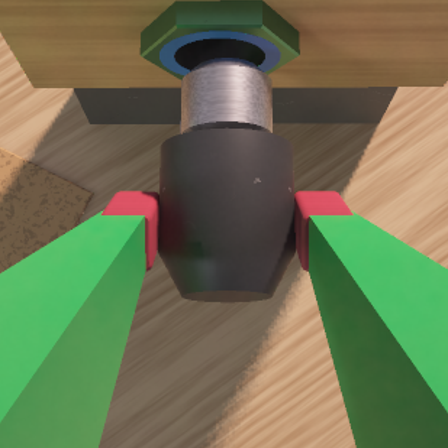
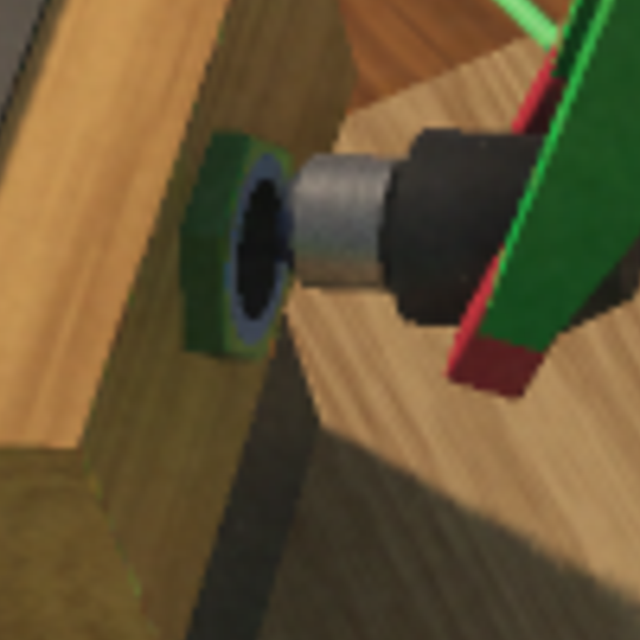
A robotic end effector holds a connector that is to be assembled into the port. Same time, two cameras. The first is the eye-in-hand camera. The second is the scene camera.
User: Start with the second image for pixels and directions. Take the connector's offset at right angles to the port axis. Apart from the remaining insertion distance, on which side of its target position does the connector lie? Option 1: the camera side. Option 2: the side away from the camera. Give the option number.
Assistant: 1
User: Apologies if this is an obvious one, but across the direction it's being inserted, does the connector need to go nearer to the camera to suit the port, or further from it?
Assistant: further
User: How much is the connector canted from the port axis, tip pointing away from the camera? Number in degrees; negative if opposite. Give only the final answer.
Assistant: 0.0
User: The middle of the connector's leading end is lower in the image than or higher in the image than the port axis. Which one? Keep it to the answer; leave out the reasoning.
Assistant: Higher
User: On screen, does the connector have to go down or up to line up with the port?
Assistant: Down
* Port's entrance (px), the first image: (219, 57)
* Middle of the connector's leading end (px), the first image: (226, 70)
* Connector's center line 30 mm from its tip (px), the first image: (226, 245)
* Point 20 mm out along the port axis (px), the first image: (219, 166)
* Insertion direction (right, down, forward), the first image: [0.00, -0.96, 0.27]
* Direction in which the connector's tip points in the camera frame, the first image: [0.00, -0.96, 0.27]
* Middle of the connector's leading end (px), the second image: (293, 219)
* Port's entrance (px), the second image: (259, 249)
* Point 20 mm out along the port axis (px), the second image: (438, 258)
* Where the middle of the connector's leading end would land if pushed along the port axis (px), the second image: (254, 217)
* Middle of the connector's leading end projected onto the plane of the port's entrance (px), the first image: (226, 47)
